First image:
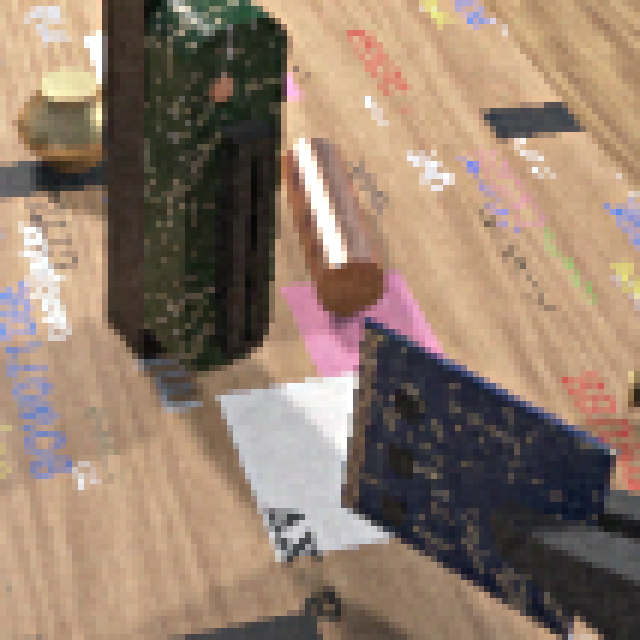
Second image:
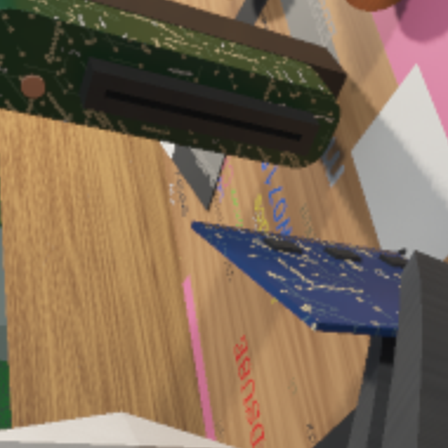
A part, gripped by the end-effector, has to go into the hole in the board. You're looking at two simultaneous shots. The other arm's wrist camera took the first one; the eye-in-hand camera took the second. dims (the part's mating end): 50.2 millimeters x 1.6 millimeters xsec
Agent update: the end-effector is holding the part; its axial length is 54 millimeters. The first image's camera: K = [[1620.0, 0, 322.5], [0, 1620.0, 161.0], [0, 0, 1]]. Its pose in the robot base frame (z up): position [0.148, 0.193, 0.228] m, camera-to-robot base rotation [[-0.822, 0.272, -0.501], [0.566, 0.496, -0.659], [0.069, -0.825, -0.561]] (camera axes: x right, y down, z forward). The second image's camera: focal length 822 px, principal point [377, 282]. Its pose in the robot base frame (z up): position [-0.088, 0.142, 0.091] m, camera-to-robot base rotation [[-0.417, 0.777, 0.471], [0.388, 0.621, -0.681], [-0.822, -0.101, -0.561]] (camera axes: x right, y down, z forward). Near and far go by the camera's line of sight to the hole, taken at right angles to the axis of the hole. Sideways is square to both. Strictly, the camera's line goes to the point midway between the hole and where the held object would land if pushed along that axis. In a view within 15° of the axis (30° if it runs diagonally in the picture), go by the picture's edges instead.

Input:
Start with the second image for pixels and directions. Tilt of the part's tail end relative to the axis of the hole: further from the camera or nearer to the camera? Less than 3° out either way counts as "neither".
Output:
nearer

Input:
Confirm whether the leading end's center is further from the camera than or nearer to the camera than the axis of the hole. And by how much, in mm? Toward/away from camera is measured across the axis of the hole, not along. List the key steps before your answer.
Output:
The second image: leading end at [300, 240], hole at [210, 117]
The first image: leading end at [352, 414], hole at [251, 250]
Let g be the gap along the axis, d the offset away from the second image's camera, and s the offset to the right in the second image
s ≈ 4.9 mm
In the second image it looks 31.3 mm out along the axis: 0.53 g + 0.85 d - 0.02 s = 31.3
In the first image it looks 37.2 mm out along the axis: 0.76 g + 0.09 d + 0.65 s = 37.2
Solving: g = 43.6 mm, d = 9.8 mm
Answer: 9.8 mm further

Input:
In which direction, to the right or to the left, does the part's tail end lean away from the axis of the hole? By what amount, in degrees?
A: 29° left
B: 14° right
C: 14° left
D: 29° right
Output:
B
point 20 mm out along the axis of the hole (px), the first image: [303, 302]
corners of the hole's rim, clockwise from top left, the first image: [253, 155], [261, 152], [250, 338], [243, 341]
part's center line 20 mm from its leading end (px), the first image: [436, 462]
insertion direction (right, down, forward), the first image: [-0.57, -0.50, 0.66]
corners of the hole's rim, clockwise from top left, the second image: [107, 89], [301, 134], [299, 141], [104, 97]
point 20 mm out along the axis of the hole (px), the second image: [232, 160]
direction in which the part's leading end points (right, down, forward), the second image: [-0.52, -0.33, 0.79]
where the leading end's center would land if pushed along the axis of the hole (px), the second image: [244, 138]
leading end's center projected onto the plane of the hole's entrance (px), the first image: [235, 293]
